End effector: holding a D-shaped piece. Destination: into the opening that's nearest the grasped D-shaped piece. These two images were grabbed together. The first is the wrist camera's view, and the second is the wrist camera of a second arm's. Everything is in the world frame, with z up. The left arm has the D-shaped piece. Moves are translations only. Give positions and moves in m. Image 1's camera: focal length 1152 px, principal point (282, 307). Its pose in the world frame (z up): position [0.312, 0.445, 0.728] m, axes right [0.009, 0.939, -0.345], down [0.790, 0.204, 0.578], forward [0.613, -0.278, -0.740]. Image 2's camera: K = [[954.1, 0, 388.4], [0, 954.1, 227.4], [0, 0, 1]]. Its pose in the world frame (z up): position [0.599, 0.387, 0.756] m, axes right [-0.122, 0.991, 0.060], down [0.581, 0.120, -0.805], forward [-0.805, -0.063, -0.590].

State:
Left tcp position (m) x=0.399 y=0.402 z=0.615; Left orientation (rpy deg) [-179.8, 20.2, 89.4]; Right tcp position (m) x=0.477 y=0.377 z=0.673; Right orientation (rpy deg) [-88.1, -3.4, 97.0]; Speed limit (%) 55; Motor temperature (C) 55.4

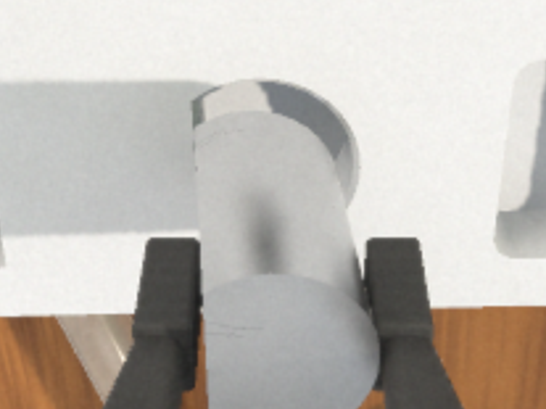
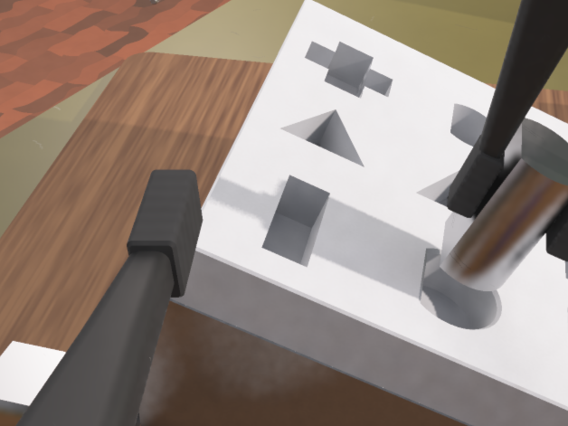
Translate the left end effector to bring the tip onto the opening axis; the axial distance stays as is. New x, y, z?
x=0.401 y=0.403 z=0.614

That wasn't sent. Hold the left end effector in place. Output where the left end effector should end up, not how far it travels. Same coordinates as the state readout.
x=0.399 y=0.402 z=0.615
